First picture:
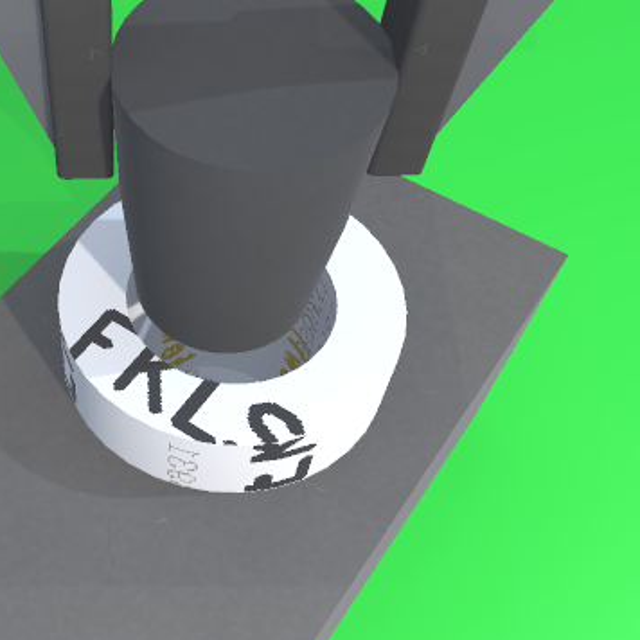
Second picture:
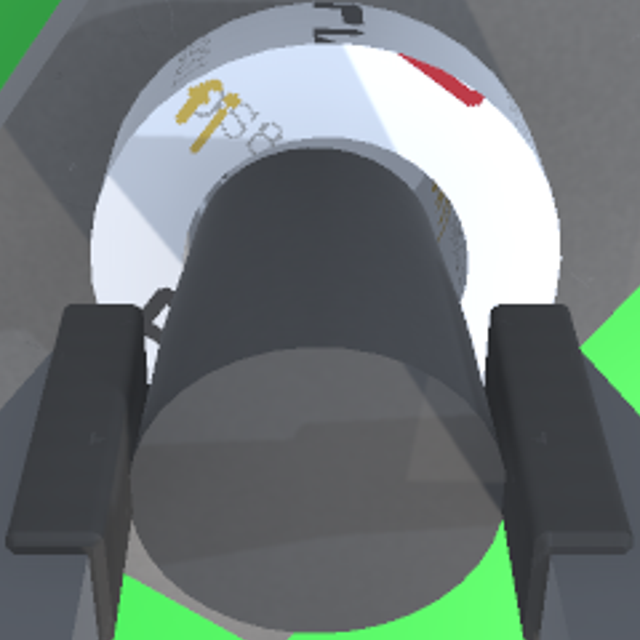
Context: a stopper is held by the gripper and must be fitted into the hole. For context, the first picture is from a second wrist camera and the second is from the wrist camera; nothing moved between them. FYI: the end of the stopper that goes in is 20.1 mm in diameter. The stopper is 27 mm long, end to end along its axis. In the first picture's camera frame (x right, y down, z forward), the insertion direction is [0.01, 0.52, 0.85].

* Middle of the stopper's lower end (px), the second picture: [314, 255]
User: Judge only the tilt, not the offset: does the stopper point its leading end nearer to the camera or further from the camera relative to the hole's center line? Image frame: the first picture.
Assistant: Further
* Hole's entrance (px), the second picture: [325, 270]
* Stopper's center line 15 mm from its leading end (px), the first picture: [237, 173]
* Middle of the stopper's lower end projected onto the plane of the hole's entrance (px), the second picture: [314, 250]
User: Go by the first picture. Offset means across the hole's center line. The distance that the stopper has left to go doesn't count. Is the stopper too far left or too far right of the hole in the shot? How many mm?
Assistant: Left, 1.1 mm
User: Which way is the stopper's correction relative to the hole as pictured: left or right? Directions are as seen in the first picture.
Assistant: Right
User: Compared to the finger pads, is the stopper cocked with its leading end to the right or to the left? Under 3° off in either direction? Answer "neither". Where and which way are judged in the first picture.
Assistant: neither
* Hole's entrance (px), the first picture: [231, 296]
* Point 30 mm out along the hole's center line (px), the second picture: [333, 526]
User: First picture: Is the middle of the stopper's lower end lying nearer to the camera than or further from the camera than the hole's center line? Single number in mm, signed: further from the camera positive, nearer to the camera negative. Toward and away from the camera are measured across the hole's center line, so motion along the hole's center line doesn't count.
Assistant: +1.4
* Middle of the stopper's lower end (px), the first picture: [222, 279]
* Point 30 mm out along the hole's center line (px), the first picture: [269, 29]
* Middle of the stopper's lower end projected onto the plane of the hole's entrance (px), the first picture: [221, 284]
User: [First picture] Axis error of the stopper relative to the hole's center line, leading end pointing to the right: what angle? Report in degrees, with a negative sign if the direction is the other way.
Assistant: -1
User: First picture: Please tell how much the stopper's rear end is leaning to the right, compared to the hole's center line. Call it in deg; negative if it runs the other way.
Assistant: +1
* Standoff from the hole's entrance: 0.8 mm
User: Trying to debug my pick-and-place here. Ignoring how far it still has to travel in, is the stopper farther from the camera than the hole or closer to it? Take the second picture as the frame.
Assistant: Closer
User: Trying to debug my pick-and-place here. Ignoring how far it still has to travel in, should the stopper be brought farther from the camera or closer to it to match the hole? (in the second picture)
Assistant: Farther
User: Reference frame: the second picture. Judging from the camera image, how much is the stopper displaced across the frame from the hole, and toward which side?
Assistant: 0.8 mm toward the left
